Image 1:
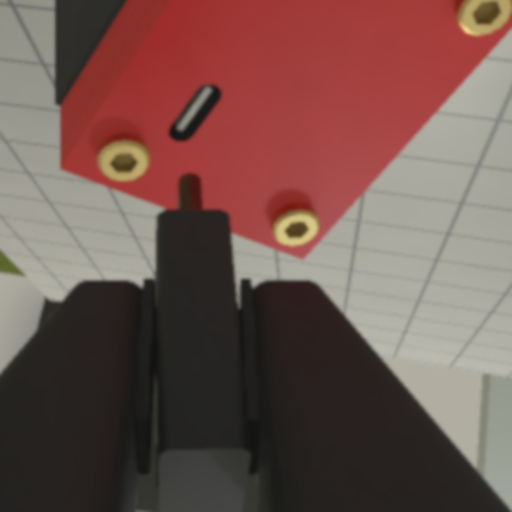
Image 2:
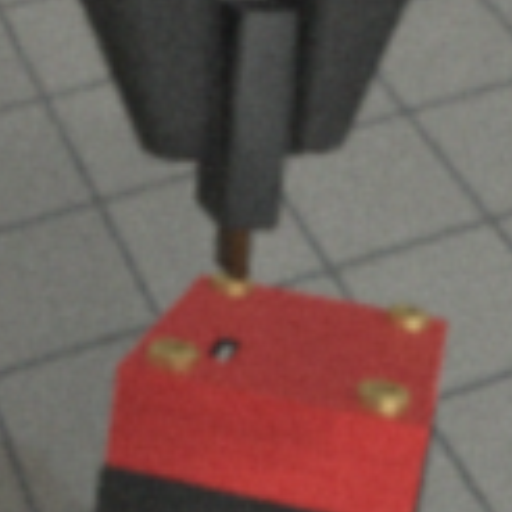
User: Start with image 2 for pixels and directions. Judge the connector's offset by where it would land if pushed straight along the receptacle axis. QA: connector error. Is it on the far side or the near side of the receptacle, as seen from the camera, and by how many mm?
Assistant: Near side, 4 mm
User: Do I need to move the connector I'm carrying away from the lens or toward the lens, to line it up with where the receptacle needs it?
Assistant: I need to move it away from the lens.
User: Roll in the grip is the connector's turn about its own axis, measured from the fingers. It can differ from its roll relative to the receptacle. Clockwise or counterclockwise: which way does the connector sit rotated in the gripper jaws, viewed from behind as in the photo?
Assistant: Clockwise
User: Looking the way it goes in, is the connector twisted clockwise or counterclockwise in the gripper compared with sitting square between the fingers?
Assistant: It's twisted clockwise in the gripper.
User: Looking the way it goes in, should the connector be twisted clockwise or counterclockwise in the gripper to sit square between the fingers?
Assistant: It should be twisted counterclockwise in the gripper.
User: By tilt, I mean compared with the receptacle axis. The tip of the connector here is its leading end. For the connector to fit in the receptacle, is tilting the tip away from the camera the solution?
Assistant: No
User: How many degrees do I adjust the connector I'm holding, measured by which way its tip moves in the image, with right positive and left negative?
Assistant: -3°
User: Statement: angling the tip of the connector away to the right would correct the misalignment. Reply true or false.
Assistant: false
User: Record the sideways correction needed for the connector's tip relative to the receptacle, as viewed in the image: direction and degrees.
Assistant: Left, 3°
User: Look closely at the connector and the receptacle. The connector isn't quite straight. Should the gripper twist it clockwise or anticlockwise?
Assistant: clockwise
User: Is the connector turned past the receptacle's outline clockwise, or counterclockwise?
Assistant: counterclockwise
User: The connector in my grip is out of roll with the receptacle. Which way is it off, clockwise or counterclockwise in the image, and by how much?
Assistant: Counterclockwise, by 30°.
